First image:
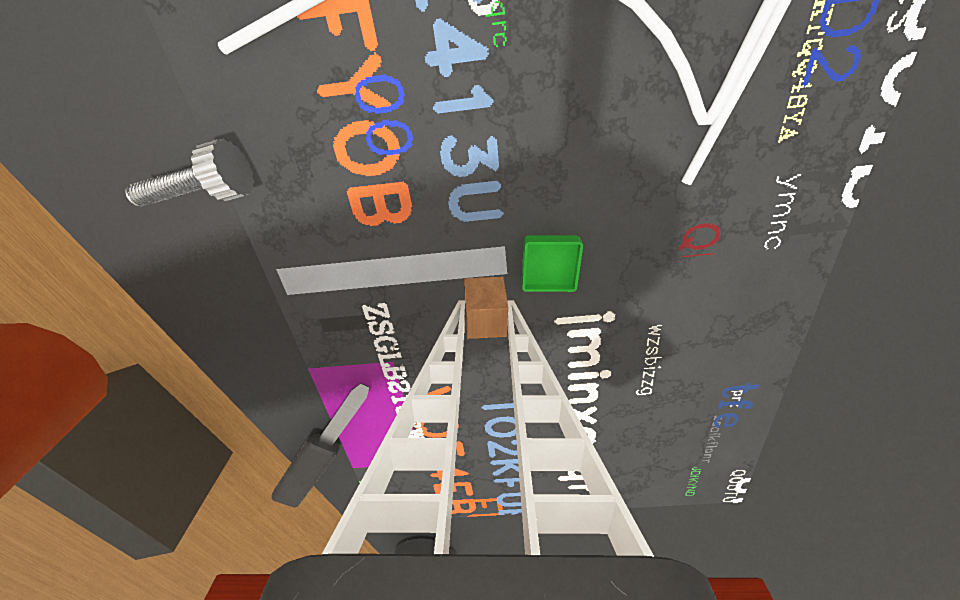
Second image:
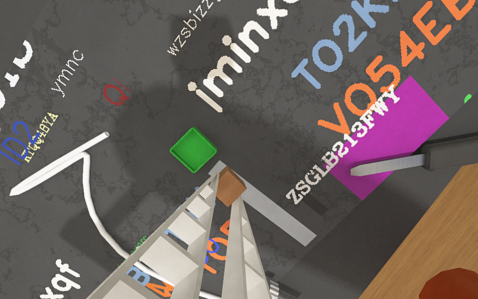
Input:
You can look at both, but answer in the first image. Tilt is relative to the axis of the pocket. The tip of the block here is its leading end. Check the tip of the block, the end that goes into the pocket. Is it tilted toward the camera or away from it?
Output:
Toward the camera
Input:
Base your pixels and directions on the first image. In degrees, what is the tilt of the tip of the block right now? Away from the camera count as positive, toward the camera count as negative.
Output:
-10°
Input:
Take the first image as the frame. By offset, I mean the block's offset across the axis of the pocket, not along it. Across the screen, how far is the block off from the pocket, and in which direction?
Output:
34.4 mm to the left
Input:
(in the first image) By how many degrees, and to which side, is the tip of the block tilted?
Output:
3° to the left
